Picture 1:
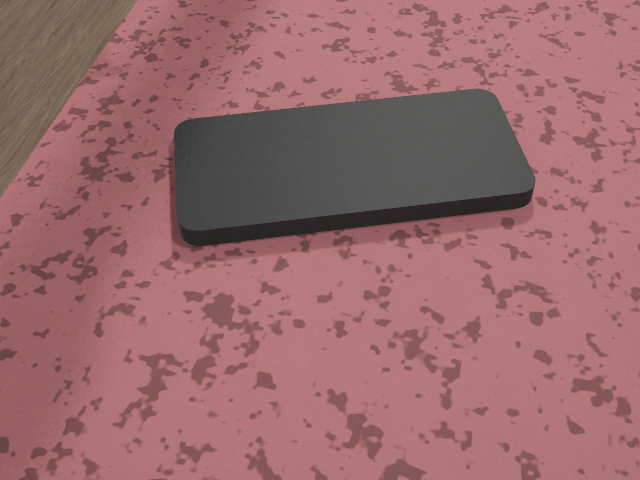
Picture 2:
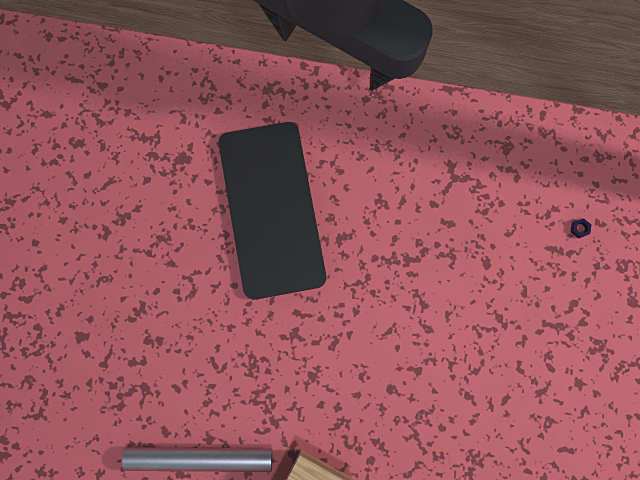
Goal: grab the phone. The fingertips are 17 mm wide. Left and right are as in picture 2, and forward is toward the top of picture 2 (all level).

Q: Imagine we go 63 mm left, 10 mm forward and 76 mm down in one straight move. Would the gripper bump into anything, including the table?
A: No.
